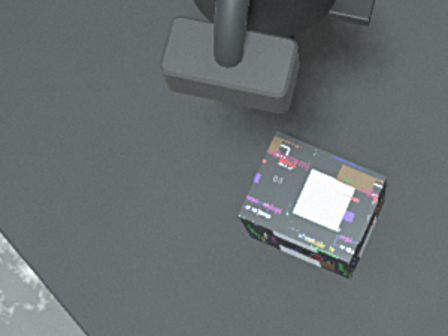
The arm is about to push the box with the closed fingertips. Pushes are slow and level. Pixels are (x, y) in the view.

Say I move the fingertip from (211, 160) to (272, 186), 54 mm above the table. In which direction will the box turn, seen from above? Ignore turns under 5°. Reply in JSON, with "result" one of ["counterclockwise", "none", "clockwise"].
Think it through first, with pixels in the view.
In the view, it goes mostly right.
The center of mass is at (315, 208). Projected to the push's height, it's at (314, 203).
The push's line passes through the center of mass.
Pushing right, through the center of mass, slides it with almost no turn.
Answer: {"result": "none"}
